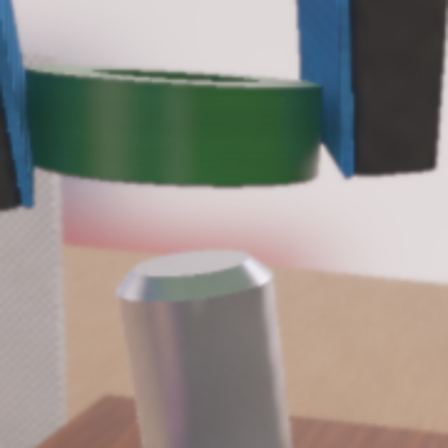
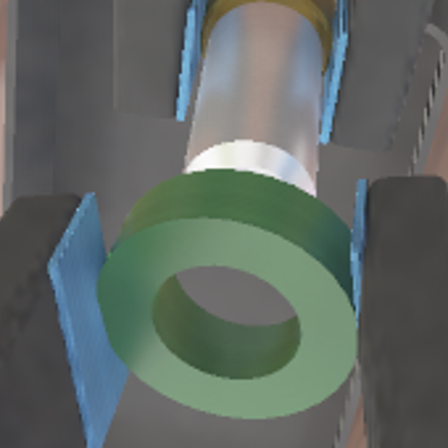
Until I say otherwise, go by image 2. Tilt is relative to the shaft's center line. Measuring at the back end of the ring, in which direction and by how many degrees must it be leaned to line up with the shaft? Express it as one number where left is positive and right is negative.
-8°

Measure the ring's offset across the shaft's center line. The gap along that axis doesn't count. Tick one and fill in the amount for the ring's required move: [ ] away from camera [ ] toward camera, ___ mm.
Toward camera, 2.2 mm

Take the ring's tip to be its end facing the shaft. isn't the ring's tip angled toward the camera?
yes
